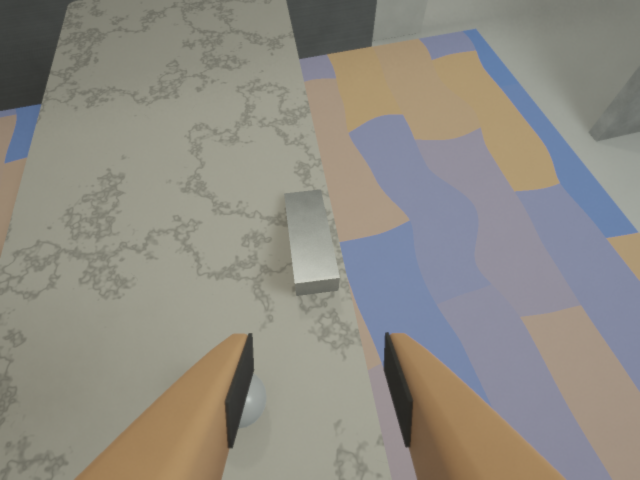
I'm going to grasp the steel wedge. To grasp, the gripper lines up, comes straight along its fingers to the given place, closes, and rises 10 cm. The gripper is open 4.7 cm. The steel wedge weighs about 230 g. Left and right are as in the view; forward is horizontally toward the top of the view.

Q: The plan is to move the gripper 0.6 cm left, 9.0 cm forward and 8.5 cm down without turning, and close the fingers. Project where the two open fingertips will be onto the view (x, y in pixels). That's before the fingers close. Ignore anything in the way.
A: (274, 248) and (346, 248)

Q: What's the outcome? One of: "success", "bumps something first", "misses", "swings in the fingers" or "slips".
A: misses

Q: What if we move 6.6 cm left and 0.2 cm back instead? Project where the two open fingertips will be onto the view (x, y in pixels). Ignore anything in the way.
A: (67, 356) and (198, 355)

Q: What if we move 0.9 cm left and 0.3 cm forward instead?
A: (228, 342) and (357, 342)
